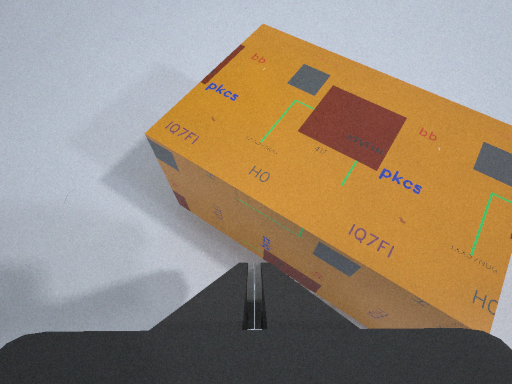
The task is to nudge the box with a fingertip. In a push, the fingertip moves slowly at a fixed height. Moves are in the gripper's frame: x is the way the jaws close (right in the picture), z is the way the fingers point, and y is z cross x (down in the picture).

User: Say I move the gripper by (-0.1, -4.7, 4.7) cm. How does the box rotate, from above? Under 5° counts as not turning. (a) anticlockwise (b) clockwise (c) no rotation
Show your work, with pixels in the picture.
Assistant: The push goes from (254, 274) to (251, 133).
In the picture, it goes mostly up.
The center of mass is at (326, 177). Projected to the push's height, it's at (337, 149).
The push's line passes left of the center of mass.
Pushing up, left of the center of mass, turns it clockwise.
Answer: b

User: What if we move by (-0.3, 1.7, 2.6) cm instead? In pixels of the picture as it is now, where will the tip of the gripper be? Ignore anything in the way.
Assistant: (248, 276)

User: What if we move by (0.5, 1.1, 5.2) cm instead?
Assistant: (263, 241)

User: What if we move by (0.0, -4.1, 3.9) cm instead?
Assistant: (253, 150)

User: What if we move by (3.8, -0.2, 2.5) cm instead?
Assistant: (338, 239)

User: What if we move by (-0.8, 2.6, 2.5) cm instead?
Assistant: (238, 294)

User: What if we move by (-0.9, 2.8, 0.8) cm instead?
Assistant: (233, 324)

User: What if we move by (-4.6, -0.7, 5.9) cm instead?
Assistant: (170, 205)

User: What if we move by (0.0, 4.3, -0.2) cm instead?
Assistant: (254, 372)
